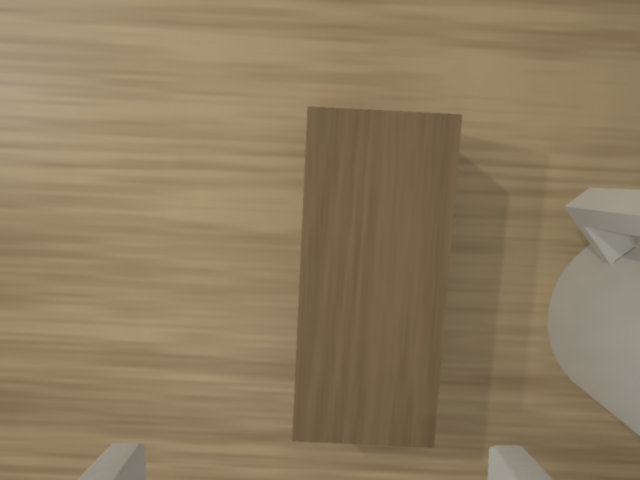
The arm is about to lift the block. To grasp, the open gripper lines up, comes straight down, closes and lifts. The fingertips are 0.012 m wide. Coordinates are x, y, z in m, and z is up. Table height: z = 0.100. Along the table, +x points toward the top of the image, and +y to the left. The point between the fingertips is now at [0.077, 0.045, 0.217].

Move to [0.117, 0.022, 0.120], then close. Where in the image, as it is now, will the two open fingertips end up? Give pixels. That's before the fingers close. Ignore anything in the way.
[285, 227] and [466, 229]

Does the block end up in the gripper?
Yes

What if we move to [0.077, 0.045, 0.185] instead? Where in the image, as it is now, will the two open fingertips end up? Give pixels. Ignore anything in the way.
[186, 398] and [448, 400]

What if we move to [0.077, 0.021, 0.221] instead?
[258, 477] and [613, 479]
